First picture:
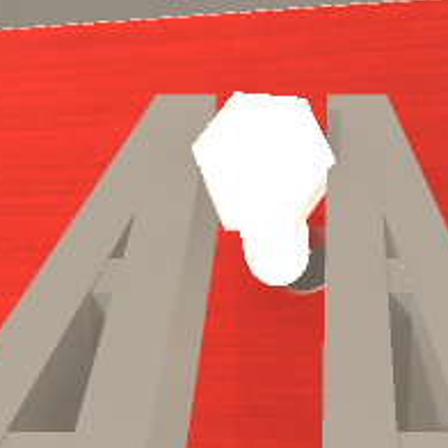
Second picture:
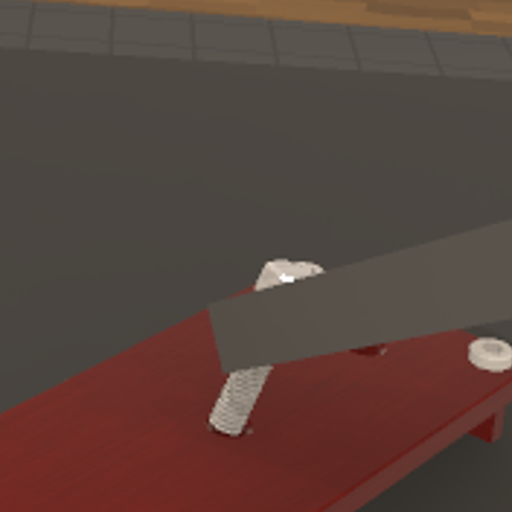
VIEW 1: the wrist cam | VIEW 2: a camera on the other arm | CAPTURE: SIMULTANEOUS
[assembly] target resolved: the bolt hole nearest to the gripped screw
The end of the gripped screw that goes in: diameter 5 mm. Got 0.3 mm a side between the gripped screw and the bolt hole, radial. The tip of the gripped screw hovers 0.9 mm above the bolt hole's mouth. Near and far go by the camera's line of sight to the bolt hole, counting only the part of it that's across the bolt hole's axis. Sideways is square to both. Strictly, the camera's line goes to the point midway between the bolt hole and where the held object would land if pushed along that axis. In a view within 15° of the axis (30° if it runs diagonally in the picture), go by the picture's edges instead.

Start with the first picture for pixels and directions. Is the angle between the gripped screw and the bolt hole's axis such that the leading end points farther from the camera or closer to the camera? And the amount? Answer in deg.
farther, 19°
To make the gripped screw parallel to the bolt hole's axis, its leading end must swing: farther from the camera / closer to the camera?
closer
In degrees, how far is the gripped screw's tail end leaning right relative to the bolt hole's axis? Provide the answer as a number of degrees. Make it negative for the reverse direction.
7
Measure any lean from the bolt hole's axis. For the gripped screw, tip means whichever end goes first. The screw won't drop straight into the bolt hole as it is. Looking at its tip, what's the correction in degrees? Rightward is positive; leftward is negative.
+7°
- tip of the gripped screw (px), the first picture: [277, 254]
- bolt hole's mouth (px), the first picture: [306, 253]
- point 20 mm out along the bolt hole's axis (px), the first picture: [223, 119]
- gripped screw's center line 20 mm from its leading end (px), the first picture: [266, 175]
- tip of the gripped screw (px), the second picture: [224, 425]
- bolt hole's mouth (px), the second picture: [229, 425]
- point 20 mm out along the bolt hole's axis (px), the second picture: [242, 298]
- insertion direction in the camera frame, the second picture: [-0.08, 0.94, 0.32]
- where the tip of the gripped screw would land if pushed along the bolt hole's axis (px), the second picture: [223, 431]
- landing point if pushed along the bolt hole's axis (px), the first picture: [281, 260]
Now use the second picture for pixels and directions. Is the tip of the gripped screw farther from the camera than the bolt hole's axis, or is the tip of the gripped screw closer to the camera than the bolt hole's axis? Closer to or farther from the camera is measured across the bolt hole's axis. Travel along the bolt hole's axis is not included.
closer
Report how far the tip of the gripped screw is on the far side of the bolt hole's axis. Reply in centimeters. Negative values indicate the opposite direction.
-0.2
